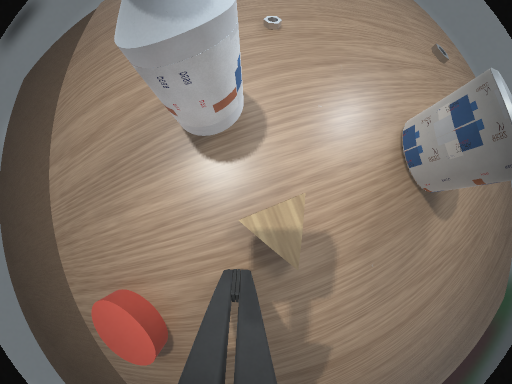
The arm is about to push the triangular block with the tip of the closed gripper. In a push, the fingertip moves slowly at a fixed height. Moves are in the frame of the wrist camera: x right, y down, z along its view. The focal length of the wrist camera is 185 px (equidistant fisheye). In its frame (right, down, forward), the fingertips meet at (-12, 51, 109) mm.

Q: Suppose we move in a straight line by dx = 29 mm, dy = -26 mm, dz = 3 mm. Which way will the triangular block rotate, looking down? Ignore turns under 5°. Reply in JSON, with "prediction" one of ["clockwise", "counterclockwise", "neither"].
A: {"prediction": "counterclockwise"}
